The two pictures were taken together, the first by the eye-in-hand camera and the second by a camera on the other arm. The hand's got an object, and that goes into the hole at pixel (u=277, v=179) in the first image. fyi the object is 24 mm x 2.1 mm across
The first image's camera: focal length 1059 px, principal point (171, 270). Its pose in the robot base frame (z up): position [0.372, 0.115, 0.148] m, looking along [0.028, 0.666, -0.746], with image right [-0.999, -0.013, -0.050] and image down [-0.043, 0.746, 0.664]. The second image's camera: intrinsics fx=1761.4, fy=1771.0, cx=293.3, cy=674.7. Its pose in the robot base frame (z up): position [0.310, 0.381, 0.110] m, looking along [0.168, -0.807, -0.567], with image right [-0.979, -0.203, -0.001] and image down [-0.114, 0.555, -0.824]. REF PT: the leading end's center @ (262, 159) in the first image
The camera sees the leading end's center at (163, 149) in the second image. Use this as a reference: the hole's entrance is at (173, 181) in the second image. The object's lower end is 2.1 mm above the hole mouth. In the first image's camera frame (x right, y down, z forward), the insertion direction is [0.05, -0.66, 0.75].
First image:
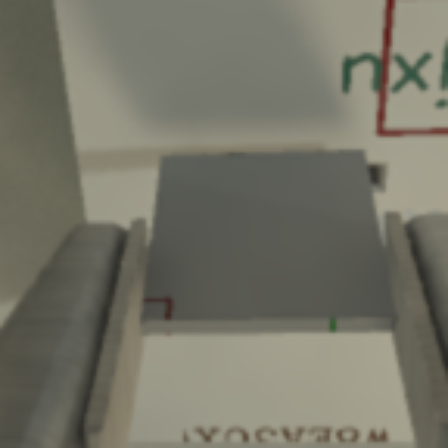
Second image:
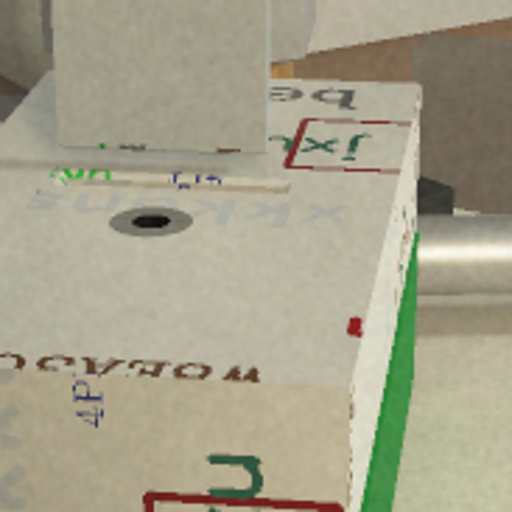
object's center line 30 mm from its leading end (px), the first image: (266, 313)
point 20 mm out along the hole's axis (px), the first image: (282, 289)
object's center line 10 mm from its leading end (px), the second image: (161, 57)
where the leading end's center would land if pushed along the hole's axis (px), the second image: (164, 167)
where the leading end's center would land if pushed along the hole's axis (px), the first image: (261, 149)

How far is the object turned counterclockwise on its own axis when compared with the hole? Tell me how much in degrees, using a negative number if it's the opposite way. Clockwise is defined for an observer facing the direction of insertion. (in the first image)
0

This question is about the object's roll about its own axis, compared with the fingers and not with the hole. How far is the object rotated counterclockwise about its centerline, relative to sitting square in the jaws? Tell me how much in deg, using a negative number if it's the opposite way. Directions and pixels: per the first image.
0

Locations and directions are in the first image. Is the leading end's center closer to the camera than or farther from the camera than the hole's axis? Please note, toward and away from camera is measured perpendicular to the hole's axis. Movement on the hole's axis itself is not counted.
closer

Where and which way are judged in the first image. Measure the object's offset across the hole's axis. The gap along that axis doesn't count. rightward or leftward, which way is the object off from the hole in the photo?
leftward

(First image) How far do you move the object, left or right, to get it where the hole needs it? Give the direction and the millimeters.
2 mm right

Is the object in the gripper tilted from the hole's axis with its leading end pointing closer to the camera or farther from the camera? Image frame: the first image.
farther

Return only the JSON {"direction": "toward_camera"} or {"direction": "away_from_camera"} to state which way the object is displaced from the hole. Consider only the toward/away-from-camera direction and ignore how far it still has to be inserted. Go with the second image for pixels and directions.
{"direction": "away_from_camera"}

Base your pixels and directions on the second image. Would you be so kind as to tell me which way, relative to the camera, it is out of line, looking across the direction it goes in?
Away from the camera
